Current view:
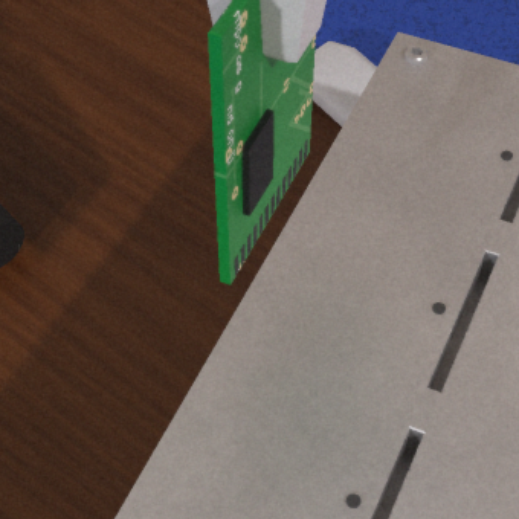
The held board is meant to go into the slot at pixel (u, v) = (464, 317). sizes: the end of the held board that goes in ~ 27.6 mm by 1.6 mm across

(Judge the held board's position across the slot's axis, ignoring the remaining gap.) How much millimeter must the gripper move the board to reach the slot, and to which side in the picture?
30.4 mm to the right

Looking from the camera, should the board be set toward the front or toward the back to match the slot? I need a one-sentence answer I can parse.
It should be set toward the front.
